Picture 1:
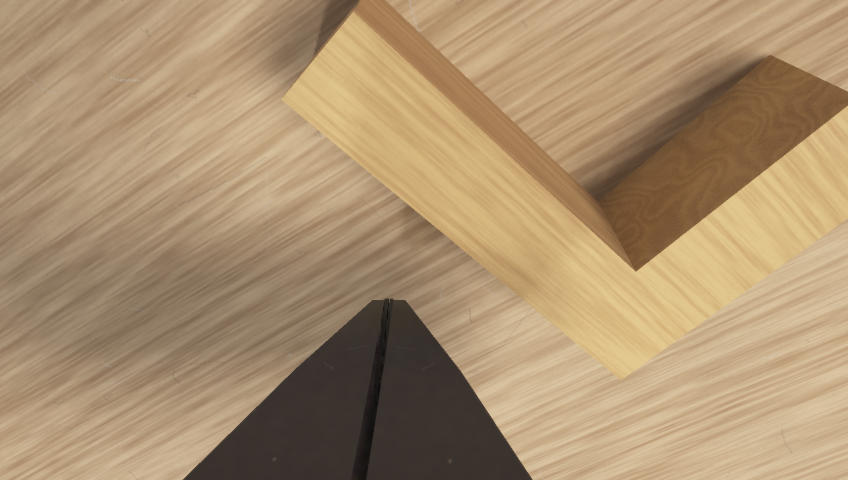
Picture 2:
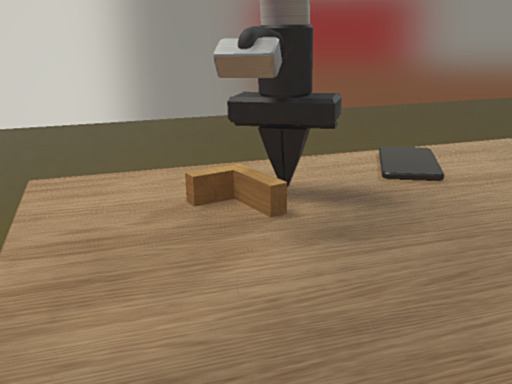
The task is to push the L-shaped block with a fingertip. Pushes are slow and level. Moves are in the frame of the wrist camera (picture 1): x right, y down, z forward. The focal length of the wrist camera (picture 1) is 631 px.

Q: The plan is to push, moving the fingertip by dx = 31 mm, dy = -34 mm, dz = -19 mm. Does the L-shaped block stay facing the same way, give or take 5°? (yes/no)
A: no
